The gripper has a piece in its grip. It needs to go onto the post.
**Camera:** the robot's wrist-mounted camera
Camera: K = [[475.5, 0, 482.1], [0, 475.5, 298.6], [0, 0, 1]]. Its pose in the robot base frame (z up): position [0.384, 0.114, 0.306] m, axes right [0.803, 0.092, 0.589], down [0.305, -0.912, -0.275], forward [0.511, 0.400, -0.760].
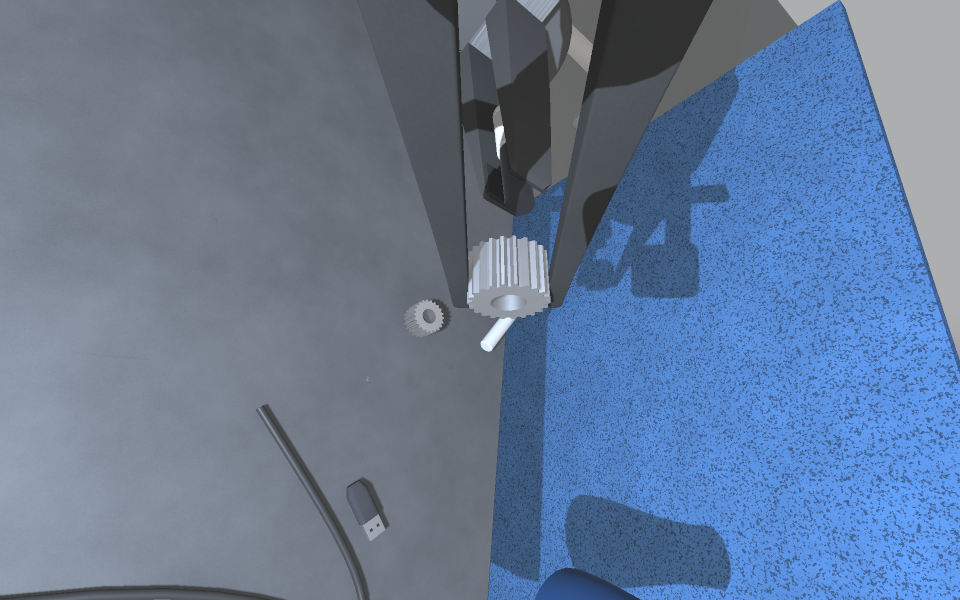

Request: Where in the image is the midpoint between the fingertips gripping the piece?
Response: [506, 302]
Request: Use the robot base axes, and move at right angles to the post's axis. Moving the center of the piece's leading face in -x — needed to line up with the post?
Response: No
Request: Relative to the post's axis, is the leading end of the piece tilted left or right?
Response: Right
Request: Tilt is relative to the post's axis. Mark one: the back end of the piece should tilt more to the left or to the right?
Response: right
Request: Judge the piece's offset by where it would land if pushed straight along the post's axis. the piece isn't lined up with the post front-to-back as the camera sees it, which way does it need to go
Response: forward, toward the camera
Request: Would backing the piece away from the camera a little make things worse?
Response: Yes
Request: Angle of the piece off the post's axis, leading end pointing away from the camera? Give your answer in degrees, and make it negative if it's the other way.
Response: -11
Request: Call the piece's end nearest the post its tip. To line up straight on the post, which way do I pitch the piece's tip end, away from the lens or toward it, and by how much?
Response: Away from the lens, 11°
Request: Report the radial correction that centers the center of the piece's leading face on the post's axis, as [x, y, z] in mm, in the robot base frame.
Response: [3.0, 1.6, 6.0]
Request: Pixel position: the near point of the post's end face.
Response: [518, 193]
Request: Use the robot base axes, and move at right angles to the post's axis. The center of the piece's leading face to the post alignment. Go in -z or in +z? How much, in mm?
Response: +z, 6.0 mm
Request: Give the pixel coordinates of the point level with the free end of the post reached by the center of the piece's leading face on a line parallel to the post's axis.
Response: [502, 211]
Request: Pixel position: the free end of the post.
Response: [520, 204]
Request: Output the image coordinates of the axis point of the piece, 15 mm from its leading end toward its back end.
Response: [508, 297]
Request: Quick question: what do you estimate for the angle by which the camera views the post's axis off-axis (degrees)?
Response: 43°
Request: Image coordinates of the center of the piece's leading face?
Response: [507, 257]
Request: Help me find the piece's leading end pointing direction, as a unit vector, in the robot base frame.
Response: [-0.06, 1.00, -0.08]
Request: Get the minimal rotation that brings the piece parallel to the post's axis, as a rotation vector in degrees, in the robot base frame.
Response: [-11, -1, -5]
